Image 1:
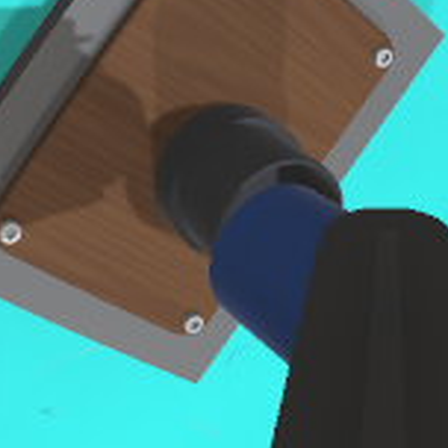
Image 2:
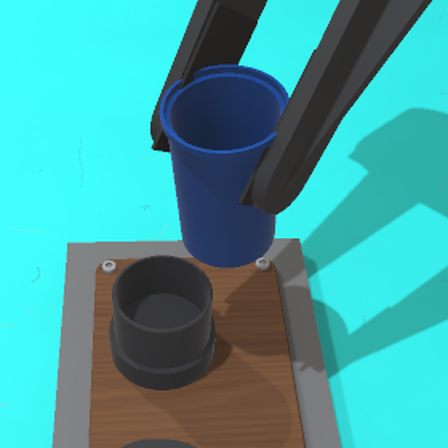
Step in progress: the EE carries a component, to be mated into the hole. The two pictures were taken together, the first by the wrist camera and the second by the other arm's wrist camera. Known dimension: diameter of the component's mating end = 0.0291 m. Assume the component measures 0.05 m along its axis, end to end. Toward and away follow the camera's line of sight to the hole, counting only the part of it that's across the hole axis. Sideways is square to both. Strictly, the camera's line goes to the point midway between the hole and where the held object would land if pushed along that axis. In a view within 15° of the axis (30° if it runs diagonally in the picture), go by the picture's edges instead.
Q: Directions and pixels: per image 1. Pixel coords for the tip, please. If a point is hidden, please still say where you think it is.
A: (272, 252)
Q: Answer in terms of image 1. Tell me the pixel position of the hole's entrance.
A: (282, 227)
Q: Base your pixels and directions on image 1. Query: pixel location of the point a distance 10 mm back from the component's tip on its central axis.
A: (303, 275)
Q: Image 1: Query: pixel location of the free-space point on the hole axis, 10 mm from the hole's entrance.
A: (305, 246)
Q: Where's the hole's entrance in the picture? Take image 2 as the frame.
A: (162, 291)
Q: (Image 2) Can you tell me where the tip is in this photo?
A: (227, 231)
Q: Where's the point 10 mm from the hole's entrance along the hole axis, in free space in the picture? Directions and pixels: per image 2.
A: (162, 271)
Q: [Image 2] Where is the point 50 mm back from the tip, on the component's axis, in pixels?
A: (224, 107)
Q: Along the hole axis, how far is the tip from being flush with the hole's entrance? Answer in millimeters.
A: 25.8 mm
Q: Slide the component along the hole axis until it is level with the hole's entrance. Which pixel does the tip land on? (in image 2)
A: (222, 284)
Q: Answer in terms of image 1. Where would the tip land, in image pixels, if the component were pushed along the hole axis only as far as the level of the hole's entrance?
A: (214, 198)
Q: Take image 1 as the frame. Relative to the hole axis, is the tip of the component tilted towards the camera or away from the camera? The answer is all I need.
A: Towards
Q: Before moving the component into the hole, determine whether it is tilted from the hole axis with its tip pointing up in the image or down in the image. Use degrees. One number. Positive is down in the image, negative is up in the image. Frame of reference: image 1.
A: +5
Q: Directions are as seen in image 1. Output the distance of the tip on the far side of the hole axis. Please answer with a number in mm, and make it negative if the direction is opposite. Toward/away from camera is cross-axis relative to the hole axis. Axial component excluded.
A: -20.0
